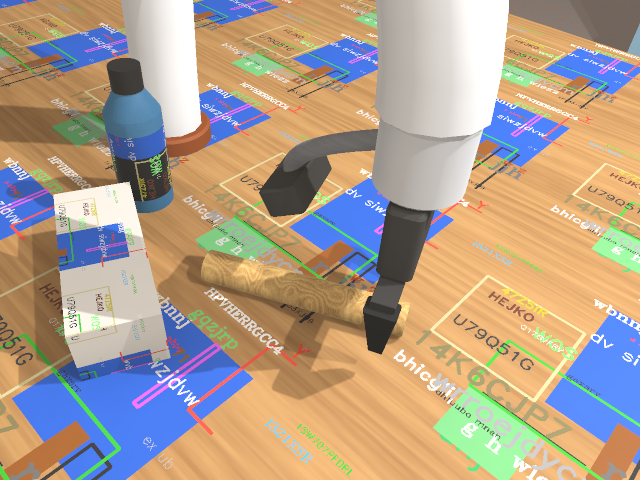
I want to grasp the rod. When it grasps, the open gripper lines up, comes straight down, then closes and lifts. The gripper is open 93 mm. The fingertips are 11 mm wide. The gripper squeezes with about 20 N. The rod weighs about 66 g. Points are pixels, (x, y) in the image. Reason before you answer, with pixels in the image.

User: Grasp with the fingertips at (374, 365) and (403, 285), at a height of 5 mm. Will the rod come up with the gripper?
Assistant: Way in: clear.
The fingers overlap it by 23 mm from their tips.
Width at the pads: 28 mm
Once gripped, the pads press on it head-on.
Weight: about 66 g
Center of mass: (303, 291), 75 mm horizontally from the middle of where it's gripped
The pads can hold that.
Answer: Yes
